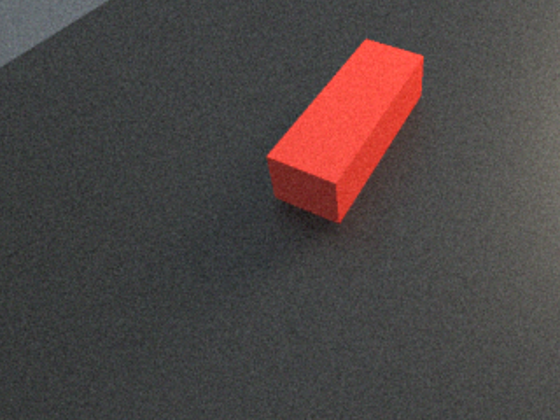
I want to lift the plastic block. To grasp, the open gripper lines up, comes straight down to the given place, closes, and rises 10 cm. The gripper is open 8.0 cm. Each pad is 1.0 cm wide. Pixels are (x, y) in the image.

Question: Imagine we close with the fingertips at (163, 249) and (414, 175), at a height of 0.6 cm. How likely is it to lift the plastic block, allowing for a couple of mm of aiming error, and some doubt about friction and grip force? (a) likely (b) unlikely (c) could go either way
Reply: b
